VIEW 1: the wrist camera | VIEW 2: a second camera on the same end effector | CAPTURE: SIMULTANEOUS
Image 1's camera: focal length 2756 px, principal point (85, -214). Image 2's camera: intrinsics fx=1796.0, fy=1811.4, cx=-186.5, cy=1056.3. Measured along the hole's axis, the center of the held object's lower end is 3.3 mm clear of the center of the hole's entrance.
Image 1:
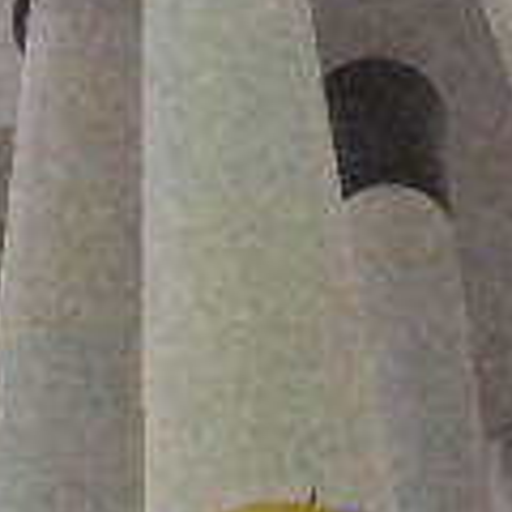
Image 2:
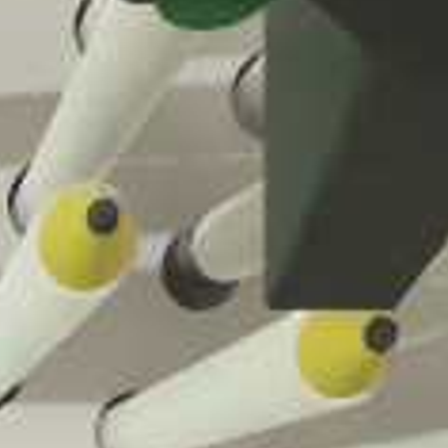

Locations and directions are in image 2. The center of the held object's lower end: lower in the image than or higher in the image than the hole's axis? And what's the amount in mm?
1.1 mm higher

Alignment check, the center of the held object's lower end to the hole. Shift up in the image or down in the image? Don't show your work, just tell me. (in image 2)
down

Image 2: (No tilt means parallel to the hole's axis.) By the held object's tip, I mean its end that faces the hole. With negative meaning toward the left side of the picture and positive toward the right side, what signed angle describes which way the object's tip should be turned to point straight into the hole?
-2°

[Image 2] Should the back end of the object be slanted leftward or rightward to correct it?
It should be slanted rightward.

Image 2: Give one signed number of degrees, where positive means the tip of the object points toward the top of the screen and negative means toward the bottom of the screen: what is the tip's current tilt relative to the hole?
4

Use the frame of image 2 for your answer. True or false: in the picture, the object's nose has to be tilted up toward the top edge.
False
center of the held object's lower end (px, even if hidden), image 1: (377, 131)
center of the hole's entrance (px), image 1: (373, 127)
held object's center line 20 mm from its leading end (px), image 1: (394, 295)
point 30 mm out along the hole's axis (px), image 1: (419, 344)
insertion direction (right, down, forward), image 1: [0.02, -0.27, 0.96]
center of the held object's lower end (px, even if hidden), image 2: (207, 253)
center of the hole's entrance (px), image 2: (201, 267)
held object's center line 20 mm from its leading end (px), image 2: (235, 239)
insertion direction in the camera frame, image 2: [0.02, -0.27, 0.96]
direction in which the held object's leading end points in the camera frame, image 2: [0.05, -0.34, 0.94]
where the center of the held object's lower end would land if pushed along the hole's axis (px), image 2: (201, 257)
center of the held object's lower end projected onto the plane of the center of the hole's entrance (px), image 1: (373, 112)

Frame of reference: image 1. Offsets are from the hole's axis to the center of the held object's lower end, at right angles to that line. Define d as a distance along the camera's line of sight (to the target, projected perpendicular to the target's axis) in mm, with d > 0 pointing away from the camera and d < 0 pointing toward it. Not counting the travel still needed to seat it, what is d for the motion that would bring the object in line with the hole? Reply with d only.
1.0
